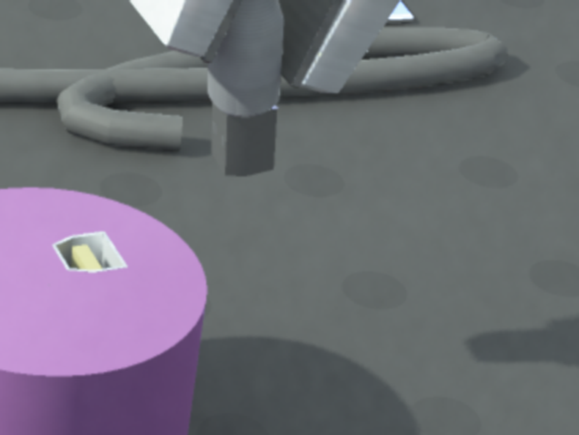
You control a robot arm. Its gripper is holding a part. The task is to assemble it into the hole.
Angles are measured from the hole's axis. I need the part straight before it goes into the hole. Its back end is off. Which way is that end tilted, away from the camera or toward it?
Toward the camera.
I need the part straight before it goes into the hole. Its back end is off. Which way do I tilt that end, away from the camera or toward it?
Away from the camera.
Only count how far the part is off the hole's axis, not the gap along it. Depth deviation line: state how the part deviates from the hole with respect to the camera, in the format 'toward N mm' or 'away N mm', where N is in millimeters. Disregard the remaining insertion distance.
away 17.0 mm
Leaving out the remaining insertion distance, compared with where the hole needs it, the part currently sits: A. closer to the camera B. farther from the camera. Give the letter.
B
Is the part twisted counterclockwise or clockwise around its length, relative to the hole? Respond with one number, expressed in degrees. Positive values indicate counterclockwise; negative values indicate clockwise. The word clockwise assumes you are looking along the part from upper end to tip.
-2
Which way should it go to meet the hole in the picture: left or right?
Left
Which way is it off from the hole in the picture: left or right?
Right
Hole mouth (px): [87, 253]
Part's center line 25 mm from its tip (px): [246, 20]
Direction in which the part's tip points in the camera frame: [0.00, 0.70, 0.72]
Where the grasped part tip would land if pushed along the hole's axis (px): [234, 206]
